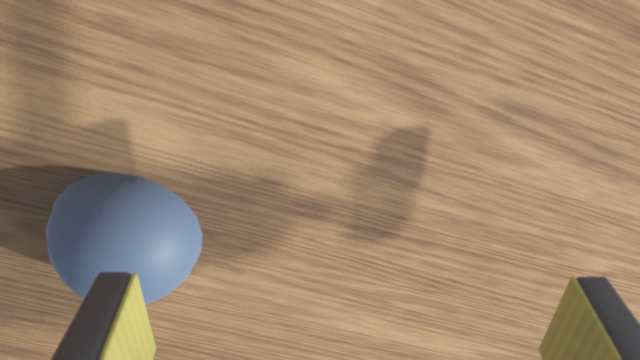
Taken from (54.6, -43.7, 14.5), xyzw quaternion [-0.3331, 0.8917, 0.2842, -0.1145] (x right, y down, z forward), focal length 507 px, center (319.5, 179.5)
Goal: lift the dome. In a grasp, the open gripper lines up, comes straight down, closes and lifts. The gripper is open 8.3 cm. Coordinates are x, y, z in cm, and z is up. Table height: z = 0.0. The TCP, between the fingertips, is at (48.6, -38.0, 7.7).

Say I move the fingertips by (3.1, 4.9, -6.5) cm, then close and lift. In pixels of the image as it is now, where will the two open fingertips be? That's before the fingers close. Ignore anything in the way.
(35, 188) and (292, 191)

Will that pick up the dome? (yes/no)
no
